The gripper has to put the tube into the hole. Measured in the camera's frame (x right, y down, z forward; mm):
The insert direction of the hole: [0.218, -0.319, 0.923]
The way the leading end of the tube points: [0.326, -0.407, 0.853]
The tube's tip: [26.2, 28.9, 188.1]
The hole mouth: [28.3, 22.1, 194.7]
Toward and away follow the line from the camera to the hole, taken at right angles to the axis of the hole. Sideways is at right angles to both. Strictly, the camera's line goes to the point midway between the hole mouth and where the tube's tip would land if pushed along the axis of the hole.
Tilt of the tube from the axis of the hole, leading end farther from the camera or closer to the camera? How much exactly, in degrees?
Closer, 7°

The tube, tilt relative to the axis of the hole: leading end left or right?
Right

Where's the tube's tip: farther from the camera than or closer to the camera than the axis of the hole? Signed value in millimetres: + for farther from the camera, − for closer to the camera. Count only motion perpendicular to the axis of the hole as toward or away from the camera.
4.3
